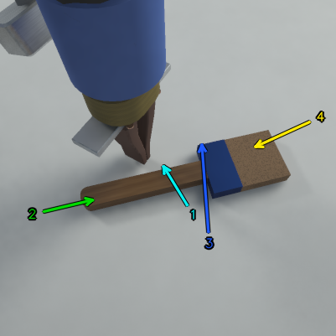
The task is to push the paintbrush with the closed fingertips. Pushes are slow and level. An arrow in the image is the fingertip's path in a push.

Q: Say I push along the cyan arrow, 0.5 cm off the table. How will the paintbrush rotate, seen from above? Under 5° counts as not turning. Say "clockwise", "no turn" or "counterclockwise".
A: clockwise
